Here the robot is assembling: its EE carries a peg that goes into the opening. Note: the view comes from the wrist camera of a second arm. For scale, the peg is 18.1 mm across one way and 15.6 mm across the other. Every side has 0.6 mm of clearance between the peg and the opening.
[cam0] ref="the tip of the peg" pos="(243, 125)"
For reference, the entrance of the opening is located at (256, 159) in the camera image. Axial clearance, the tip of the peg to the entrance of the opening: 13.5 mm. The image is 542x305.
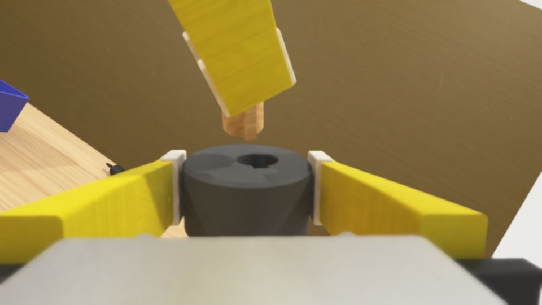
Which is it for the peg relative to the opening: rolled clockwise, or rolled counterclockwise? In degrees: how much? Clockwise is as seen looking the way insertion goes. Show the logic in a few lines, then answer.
Across its tip, its midline runs from (224, 129) to (262, 122)
Matched to the opening, that would run from (223, 127) to (262, 124)
So it's rolled about 12° counterclockwise
Answer: 12° counterclockwise
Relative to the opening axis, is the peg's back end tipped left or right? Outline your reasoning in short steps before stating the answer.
Tip at (243, 125)
10 mm back along its center line: (242, 103)
If it were straight, that would be at (243, 100)
The difference has a component of 1.2 px left
At about 2.66 px/mm, that's 1.2 / 2.66 = 0.5 mm
Its back end leans asin(0.5 / 10) = 3° that way, so its tip points right
Answer: Left
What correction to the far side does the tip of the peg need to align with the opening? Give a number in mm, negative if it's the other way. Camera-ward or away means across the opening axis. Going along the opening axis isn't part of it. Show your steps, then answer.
Tip at (243, 125), opening at (256, 159)
Gap along the axis ≈ 13.5 mm
Pushed straight in, it lands at (242, 158)
Its miss has a component of 0.2 px to the near side
Scale that way ≈ 0.76 px/mm
Offset = 0.2 / 0.76 = 0.3 mm
Answer: 0.3
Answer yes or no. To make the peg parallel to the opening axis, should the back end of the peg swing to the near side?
No
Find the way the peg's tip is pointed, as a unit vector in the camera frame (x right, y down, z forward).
[-0.01, 0.80, 0.60]
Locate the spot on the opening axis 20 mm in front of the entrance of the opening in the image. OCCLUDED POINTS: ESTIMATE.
(258, 109)
